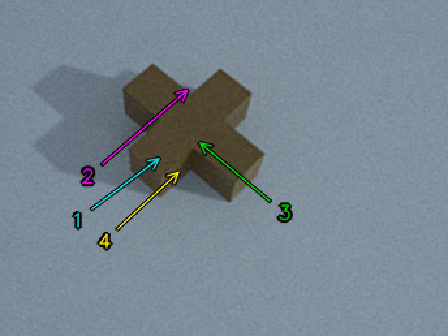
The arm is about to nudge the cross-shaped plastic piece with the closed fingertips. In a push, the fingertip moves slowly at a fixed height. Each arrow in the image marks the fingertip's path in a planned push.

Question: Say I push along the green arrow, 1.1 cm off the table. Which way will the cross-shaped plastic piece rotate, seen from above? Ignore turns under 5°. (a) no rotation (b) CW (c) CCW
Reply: a
